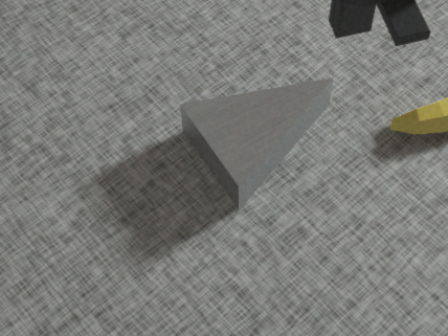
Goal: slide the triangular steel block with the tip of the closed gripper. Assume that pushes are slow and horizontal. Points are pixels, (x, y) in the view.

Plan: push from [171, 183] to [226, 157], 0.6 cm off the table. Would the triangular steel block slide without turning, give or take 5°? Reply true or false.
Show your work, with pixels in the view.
In the view, it goes mostly right.
The center of mass is at [251, 134]. Projected to the push's height, it's at [251, 143].
The push's line passes through the center of mass.
Pushing right, through the center of mass, slides it with almost no turn.
Answer: true
